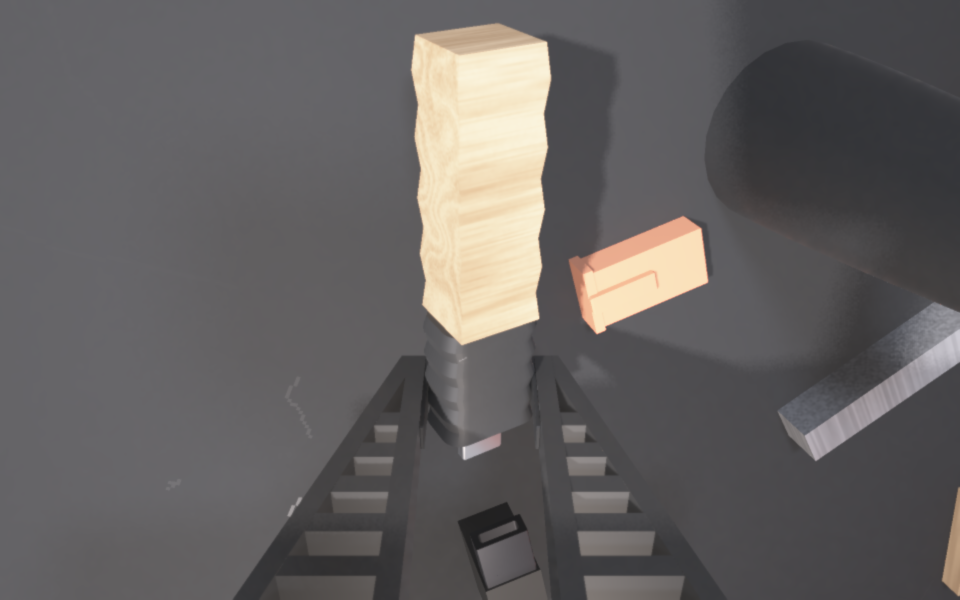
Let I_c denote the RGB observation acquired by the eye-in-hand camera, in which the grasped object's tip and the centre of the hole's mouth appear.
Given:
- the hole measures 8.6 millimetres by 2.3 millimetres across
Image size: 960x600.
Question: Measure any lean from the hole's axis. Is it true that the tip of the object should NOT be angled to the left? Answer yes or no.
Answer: yes
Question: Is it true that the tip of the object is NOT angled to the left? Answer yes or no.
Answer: no
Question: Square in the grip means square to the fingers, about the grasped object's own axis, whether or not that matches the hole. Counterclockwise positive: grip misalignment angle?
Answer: +30°
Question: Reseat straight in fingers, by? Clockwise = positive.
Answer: +30°
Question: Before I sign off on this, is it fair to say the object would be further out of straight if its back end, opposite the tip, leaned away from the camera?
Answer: No
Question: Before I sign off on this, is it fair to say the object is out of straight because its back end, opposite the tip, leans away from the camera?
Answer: No
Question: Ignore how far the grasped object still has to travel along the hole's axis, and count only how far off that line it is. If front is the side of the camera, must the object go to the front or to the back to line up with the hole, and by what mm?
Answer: To the back, 4 mm.
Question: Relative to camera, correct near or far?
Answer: Far
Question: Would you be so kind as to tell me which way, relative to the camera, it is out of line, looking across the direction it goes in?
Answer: Toward the camera
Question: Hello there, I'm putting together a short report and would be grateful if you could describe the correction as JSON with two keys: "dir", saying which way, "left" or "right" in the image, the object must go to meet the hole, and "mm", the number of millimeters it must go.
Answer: {"dir": "left", "mm": 1}
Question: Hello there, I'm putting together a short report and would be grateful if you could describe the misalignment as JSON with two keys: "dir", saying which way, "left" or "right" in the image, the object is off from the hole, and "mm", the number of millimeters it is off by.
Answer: {"dir": "right", "mm": 1}
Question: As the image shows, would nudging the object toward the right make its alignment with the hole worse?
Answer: Yes
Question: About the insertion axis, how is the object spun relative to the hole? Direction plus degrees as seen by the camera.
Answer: CCW 12°
